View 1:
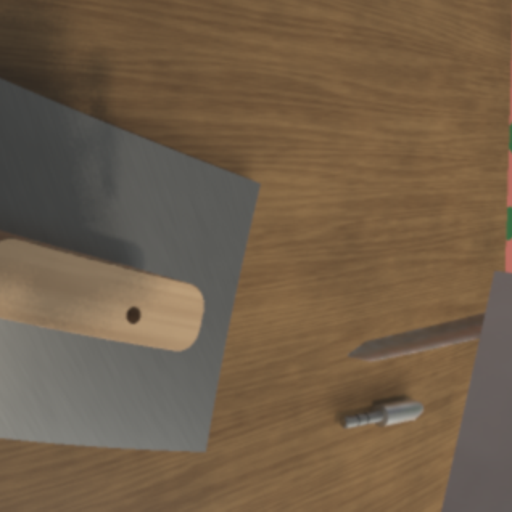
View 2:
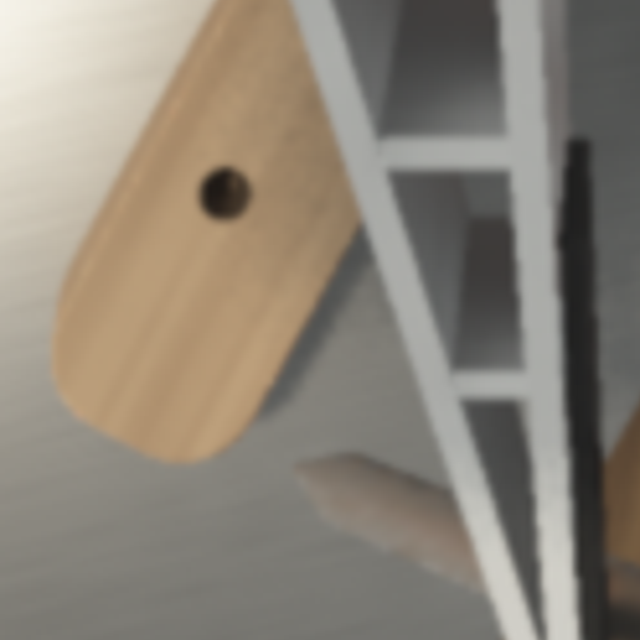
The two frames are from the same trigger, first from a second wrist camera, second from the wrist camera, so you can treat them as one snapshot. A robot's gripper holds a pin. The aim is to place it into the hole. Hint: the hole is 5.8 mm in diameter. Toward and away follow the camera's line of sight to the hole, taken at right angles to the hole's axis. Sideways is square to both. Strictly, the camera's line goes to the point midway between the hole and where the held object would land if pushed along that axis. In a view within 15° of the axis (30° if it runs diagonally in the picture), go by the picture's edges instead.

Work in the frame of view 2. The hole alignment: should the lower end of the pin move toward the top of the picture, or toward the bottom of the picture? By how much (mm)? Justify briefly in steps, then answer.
Tip at (298, 468), hole at (224, 194)
Gap along the axis ≈ 85.9 mm
Pushed straight in, it lands at (240, 298)
Its miss has a component of 105.2 px toward the bottom of the picture
Scale that way ≈ 9.31 px/mm
Offset = 105.2 / 9.31 = 11.3 mm
=> Up, 11.3 mm
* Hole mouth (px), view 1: (133, 315)
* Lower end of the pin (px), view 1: (348, 355)
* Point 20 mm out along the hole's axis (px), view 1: (167, 328)
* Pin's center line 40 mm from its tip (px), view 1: (465, 329)
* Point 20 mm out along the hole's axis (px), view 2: (233, 214)
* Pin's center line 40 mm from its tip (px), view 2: (587, 592)
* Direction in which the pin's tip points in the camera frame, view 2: [-0.57, -0.25, 0.78]
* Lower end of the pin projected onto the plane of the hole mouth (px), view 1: (159, 299)
